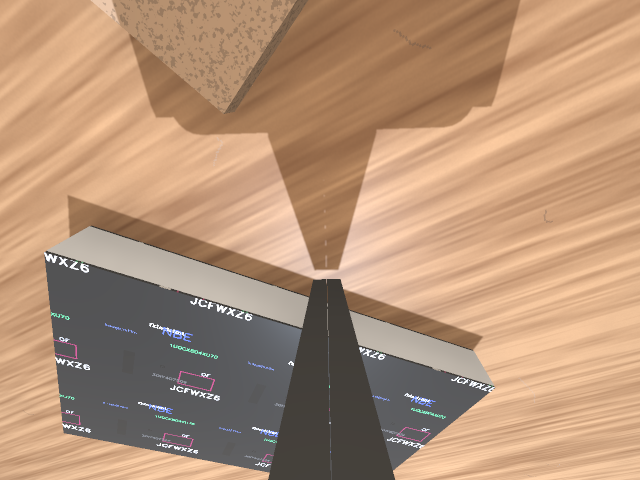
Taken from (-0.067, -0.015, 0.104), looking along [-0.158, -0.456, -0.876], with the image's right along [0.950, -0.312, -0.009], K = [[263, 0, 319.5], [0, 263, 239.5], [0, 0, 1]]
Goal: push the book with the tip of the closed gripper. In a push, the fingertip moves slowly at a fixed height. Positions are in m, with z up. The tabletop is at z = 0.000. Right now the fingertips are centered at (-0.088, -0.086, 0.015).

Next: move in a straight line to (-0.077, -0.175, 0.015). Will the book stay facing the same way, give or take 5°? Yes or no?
No

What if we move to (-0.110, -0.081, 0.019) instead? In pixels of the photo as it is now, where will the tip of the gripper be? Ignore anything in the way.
(274, 301)

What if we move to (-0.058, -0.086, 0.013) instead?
(394, 271)
